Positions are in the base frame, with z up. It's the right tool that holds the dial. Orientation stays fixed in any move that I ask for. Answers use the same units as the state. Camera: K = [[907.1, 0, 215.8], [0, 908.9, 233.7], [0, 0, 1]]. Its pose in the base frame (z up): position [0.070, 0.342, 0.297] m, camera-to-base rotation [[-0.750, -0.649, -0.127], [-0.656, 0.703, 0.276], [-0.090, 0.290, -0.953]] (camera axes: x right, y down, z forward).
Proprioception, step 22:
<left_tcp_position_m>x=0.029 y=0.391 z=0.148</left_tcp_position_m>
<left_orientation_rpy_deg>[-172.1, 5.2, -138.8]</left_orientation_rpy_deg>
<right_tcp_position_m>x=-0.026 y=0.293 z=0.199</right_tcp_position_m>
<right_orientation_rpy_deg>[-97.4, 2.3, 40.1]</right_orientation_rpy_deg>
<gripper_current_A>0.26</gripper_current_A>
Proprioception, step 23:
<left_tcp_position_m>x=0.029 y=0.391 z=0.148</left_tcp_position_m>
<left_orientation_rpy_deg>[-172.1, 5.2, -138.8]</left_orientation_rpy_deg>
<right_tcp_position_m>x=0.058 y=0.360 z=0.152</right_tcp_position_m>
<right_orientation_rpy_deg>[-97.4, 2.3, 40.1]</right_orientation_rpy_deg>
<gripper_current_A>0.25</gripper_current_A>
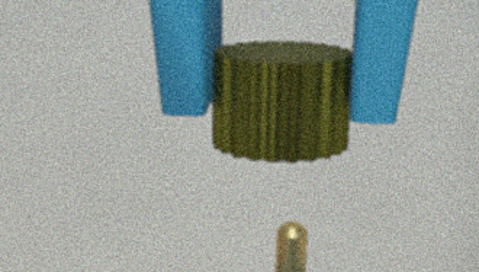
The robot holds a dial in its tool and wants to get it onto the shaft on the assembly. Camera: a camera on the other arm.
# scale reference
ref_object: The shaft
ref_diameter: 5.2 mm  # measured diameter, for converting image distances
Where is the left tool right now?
x=0.029 y=0.391 z=0.148
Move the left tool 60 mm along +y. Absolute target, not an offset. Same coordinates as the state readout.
x=0.029 y=0.451 z=0.148
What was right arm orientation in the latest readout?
[-97.4, 2.3, 40.1]
